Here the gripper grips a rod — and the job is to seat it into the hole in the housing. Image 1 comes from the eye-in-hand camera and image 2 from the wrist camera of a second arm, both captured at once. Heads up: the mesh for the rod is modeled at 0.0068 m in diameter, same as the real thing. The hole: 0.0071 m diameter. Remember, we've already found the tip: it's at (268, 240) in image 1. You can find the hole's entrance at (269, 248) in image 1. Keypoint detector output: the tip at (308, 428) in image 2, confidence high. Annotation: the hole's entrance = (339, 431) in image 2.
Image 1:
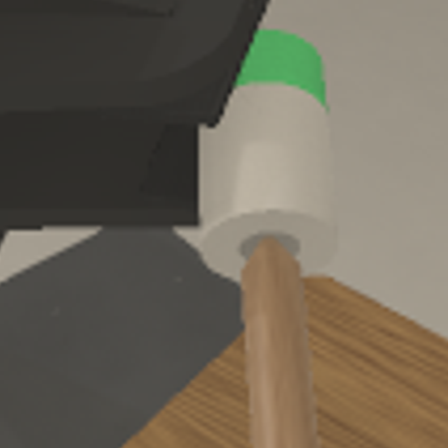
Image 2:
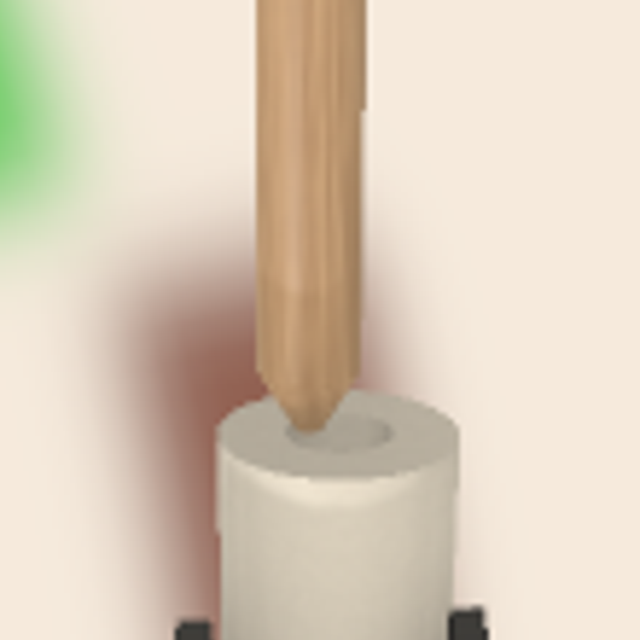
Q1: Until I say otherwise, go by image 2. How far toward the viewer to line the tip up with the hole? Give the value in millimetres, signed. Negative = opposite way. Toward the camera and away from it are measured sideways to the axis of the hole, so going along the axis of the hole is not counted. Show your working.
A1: Image 2: tip at (308, 428), hole at (339, 431)
Image 1: tip at (268, 240), hole at (269, 248)
Let g be the gap along the axis, d the offset away from image 2's camera, and s the offset to the right in image 2
s ≈ -2.0 mm
In image 2 it looks 0.2 mm out along the axis: 0.93 g + 0.37 d = 0.2
In image 1 it looks 0.0 mm across the axis (right is positive): 0.99 d + 0.13 s = 0.0
Solving: g = 0.1 mm, d = 0.3 mm
Answer: 0.3
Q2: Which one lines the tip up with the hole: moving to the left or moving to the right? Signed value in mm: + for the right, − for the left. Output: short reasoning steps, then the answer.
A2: Tip at (308, 428), hole at (339, 431)
Gap along the axis ≈ 0.2 mm
Pushed straight in, it lands at (308, 430)
Its miss has a component of 30.2 px to the left
Scale that way ≈ 15.35 px/mm
Offset = 30.2 / 15.35 = 2.0 mm
Answer: 2.0
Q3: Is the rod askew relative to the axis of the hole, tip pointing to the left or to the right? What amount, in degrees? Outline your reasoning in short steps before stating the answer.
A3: Tip at (308, 428)
20 mm back along its center line: (310, 123)
If it were straight, that would be at (310, 124)
The difference has a component of 0.1 px to the right
At about 16.25 px/mm, that's 0.1 / 16.25 = 0.0 mm
Its tail end leans asin(0.0 / 20) = 0° that way
Answer: 0 degrees
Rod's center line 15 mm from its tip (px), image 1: (278, 361)
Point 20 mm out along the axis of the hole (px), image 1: (278, 411)
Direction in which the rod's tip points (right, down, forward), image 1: [-0.09, -0.92, 0.39]
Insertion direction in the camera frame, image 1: [-0.06, -0.92, 0.39]
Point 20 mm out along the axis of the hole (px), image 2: (342, 128)
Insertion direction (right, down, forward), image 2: [-0.01, 0.94, 0.33]
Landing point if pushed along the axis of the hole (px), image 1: (268, 239)
